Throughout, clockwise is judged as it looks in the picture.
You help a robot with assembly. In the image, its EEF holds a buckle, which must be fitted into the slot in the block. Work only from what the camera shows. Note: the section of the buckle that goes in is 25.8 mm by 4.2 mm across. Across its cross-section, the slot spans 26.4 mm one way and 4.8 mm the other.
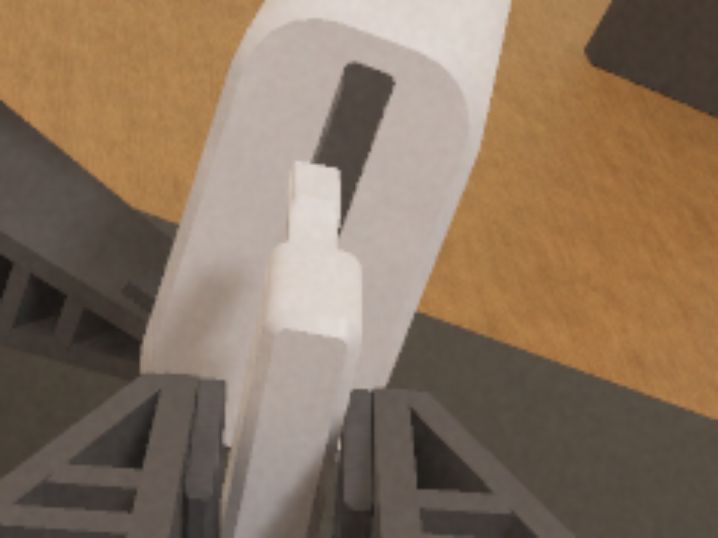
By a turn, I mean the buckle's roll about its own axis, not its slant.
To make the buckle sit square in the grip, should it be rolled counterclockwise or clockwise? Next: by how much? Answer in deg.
Counterclockwise, 7.0°
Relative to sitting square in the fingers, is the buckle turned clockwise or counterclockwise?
Clockwise
